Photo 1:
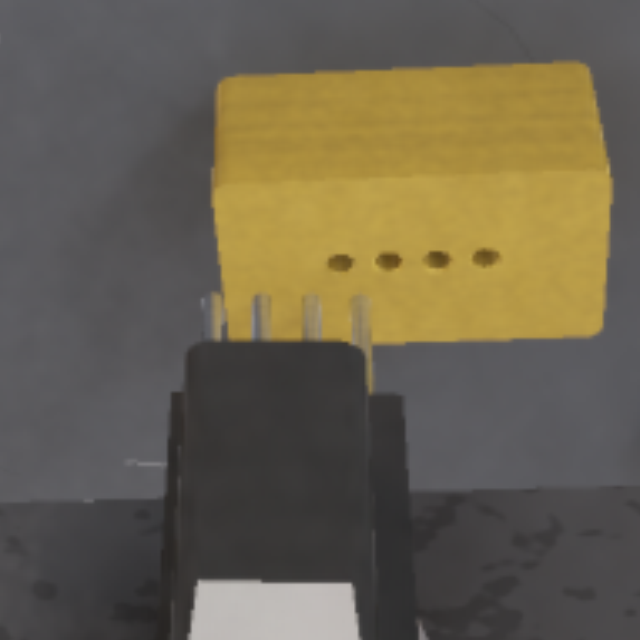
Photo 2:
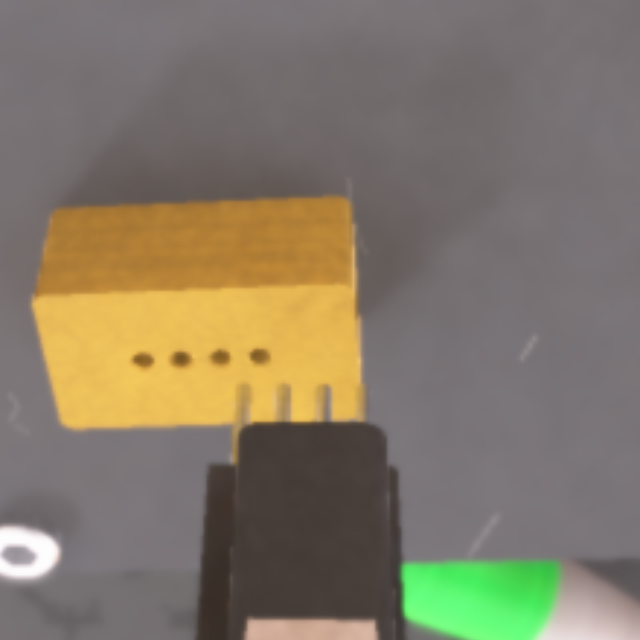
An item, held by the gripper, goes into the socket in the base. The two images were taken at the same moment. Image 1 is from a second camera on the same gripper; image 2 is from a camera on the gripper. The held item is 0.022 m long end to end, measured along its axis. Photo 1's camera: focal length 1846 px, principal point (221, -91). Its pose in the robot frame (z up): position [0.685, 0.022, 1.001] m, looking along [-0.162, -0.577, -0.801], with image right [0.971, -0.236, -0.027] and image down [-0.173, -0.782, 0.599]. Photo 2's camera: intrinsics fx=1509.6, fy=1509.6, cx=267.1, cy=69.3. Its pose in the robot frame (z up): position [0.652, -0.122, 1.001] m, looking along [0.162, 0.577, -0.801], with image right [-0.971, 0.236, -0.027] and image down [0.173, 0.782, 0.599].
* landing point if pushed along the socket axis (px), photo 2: (303, 359)
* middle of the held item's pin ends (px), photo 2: (303, 388)
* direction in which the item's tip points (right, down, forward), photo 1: [0.03, -0.60, 0.80]
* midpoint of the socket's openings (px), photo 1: (412, 262)

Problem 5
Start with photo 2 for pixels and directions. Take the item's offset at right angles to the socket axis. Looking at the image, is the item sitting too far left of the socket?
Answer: No
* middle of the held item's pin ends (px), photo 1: (286, 299)
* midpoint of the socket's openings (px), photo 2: (201, 359)
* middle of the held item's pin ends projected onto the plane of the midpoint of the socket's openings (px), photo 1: (286, 263)
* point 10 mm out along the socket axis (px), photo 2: (190, 485)

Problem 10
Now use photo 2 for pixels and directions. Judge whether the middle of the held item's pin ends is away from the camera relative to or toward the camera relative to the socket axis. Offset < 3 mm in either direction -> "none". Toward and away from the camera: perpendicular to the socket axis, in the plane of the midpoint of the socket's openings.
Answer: none

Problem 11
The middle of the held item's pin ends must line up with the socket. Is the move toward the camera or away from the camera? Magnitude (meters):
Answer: 0.001 m away
